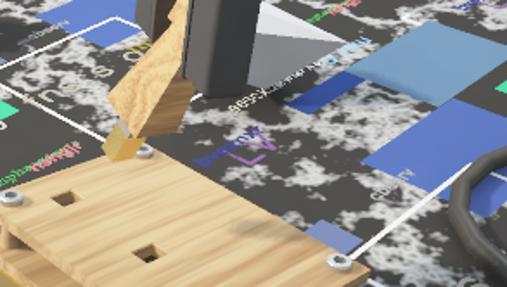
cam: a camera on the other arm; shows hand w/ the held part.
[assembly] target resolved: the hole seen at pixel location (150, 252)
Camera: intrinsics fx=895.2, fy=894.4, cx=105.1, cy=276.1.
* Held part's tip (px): [116, 153]
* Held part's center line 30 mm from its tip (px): [178, 58]
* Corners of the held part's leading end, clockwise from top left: [100, 147], [121, 144], [132, 159], [111, 163]
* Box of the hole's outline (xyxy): [132, 243, 168, 262]
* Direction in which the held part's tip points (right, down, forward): [-0.42, 0.57, 0.70]
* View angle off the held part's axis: 52 degrees
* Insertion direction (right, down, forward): [-0.07, 0.82, 0.57]
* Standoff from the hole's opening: 0.0188 m
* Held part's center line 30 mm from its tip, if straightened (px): [127, 29]
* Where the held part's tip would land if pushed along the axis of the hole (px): [110, 221]
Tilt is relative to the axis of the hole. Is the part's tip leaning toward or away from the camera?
It's leaning away from the camera.
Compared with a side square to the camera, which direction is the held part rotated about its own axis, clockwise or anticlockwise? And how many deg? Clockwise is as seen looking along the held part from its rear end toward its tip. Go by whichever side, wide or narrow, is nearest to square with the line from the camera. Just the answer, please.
Clockwise, 34 degrees
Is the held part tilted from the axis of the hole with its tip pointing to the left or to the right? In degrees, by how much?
Left, 22 degrees
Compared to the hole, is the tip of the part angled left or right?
Left.
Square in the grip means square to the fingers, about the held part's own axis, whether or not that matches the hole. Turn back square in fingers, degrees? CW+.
+23°
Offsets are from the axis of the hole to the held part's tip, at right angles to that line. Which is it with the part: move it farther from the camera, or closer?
Move it closer to the camera, 12.1 mm.
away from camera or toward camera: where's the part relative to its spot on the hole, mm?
away from camera, 12.1 mm
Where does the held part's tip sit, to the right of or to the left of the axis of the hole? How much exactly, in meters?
Left, 0.0103 m
